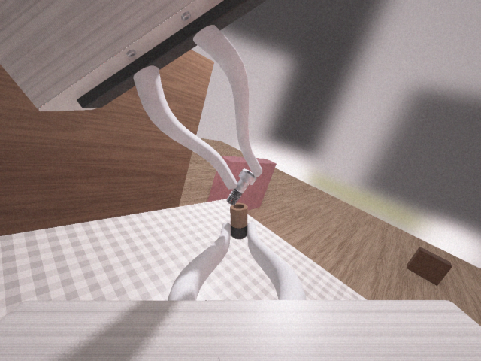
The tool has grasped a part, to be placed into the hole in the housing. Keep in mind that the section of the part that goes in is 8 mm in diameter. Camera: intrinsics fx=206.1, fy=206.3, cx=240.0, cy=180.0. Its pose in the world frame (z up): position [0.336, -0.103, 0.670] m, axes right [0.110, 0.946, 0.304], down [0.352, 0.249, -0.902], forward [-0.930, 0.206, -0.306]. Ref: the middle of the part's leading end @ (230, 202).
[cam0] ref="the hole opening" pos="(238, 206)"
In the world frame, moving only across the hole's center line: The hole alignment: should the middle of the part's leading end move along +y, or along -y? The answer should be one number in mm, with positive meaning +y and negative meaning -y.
+6.9
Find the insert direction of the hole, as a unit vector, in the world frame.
[0.02, 0.31, -0.95]
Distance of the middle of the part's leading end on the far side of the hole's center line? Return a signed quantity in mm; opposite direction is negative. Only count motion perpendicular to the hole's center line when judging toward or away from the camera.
-8.5
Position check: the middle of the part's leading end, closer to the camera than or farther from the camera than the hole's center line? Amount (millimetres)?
Closer, 8.5 mm
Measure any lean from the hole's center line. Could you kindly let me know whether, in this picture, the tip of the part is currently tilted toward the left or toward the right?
The tip is tilted toward the left.
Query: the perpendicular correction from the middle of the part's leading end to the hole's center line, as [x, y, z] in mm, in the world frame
[-8.0, 6.9, 2.1]
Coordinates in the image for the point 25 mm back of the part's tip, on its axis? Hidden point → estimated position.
(248, 176)
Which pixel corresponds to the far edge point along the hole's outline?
(238, 204)
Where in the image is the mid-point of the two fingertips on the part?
(246, 180)
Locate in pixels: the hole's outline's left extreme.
(233, 206)
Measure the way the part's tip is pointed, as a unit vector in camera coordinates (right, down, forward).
[-0.53, 0.80, 0.26]
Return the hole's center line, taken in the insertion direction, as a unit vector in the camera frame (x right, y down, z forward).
[0.01, 0.94, 0.33]
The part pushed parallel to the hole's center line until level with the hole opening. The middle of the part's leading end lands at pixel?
(230, 211)
